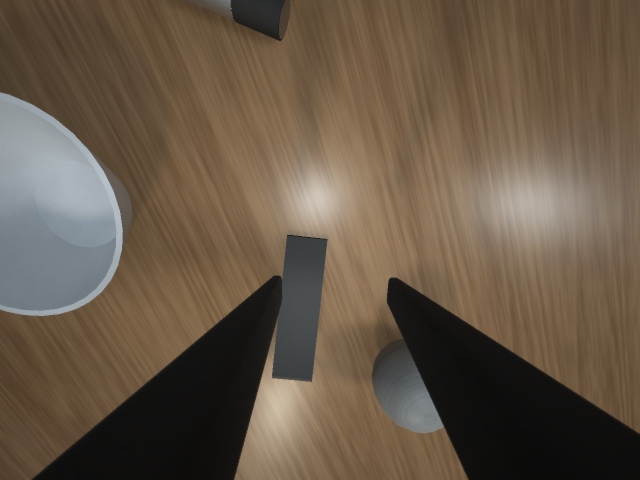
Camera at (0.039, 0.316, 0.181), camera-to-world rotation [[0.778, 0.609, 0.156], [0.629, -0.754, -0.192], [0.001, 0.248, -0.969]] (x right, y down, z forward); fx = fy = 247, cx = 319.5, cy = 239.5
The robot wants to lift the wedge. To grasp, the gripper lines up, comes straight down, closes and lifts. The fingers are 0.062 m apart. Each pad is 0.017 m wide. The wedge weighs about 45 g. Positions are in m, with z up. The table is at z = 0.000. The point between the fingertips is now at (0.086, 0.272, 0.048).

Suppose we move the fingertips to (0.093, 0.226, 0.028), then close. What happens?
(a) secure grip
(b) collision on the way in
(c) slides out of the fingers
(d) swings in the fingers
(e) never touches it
e
